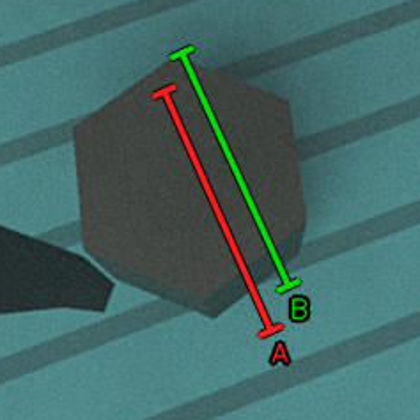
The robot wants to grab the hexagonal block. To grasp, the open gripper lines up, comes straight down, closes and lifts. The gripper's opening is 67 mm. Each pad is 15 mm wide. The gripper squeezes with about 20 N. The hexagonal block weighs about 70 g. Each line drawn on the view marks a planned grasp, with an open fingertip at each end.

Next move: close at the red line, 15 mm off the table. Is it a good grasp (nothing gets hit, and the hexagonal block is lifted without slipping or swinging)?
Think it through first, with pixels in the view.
Open fingertips: [164, 91] and [270, 330]
Way in: clear.
The fingers overlap it by 23 mm from their tips.
Width at the pads: 52 mm
Once gripped, the pads press on it about 5° from head-on.
Weight: about 70 g
Center of mass: [195, 196], 4 mm horizontally from the middle of where it's gripped
The pads can hold that.
Answer: Yes
